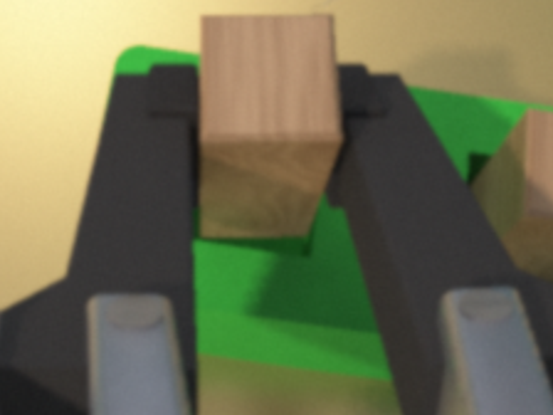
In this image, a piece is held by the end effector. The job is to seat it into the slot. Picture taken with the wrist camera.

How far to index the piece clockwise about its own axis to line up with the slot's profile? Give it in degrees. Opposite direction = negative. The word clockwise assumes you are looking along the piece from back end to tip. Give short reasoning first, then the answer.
Across its tip, its midline runs from (205, 188) to (299, 187)
Matched to the slot, that would run from (205, 181) to (298, 194)
So it's rolled about 10° counterclockwise
Answer: 10
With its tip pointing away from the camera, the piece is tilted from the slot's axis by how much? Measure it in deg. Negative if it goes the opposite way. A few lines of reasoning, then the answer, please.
If it were straight, the piece would be seen about 20° from end-on
It's seen about 17° from end-on
Its back end leans 20 - 17 = 3° toward the camera, so its tip points away from the camera
Answer: 3
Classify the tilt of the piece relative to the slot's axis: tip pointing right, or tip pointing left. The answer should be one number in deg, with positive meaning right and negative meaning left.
1
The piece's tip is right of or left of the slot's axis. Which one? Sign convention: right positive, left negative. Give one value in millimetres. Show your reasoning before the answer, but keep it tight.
Tip at (252, 188), slot at (251, 182)
Gap along the axis ≈ 0.6 mm
Pushed straight in, it lands at (252, 189)
Its miss has a component of 1.7 px right
Scale that way ≈ 6.79 px/mm
Offset = 1.7 / 6.79 = 0.3 mm
Answer: 0.3
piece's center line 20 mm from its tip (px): (259, 142)
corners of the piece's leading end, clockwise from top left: (204, 144), (297, 143), (300, 232), (205, 234)
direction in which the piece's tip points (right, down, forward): [0.01, 0.43, 0.90]
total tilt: 3°
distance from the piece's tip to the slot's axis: 1.0 mm
